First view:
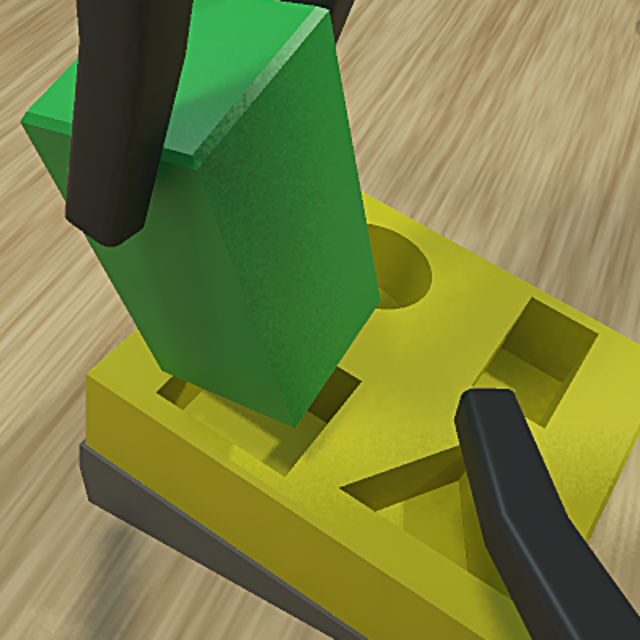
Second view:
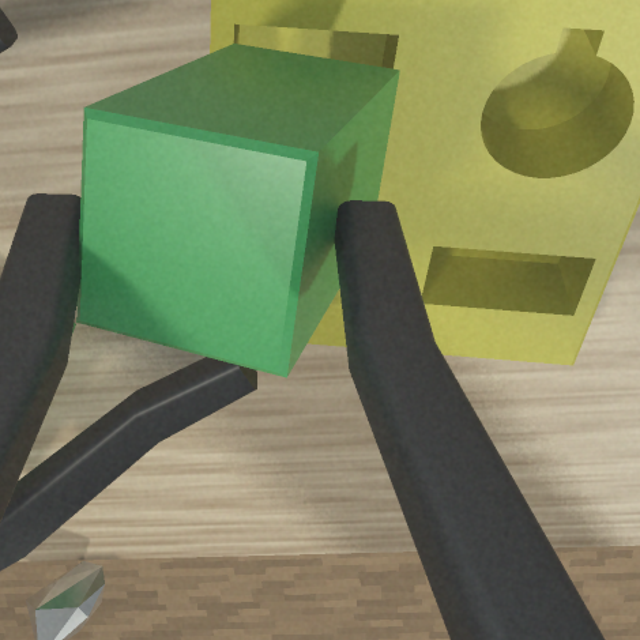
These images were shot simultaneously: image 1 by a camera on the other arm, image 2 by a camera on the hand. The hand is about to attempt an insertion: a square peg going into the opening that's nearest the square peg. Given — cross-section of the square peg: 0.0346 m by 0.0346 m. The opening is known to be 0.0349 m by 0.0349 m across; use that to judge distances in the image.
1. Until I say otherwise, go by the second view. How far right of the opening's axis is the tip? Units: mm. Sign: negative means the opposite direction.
-0.6
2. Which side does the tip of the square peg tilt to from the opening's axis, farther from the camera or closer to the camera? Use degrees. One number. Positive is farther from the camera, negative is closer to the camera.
+19.0
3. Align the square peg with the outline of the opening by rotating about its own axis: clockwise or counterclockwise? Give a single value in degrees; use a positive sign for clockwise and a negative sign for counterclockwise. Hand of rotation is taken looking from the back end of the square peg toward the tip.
0.0
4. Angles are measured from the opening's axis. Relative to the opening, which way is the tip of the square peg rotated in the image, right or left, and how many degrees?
Right, 14.3 degrees
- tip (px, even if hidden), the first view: (270, 339)
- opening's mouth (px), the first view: (262, 386)
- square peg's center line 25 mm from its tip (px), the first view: (241, 260)
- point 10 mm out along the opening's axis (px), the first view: (269, 358)
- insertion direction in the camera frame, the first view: [-0.15, 0.57, 0.81]
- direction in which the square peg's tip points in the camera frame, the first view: [0.25, 0.52, 0.82]
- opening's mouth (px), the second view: (309, 101)
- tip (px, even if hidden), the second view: (305, 137)
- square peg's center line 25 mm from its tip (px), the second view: (270, 169)
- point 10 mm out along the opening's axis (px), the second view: (308, 124)
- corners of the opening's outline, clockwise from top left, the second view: (234, 24), (399, 35), (376, 170), (229, 159)
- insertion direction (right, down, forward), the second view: [0.08, -0.64, 0.76]
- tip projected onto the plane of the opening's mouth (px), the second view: (306, 97)
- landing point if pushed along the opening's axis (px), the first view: (257, 386)
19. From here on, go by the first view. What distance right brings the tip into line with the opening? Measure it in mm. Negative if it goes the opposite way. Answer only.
+0.9
